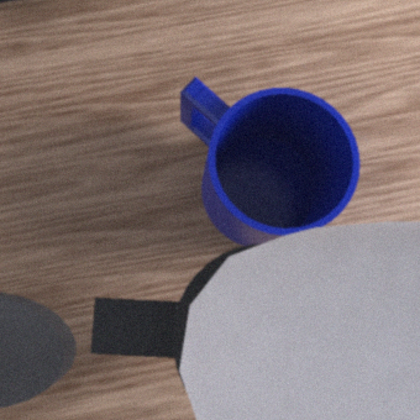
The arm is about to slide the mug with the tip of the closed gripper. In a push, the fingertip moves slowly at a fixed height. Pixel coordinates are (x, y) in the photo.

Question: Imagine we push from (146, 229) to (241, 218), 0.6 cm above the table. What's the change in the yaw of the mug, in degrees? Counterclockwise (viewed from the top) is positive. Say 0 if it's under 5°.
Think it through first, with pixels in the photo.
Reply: In the photo, it goes mostly right.
The center of mass is at (260, 171). Projected to the push's height, it's at (253, 181).
The push's line passes below the center of mass.
Pushing right, below the center of mass, turns it counterclockwise.
Answer: 32
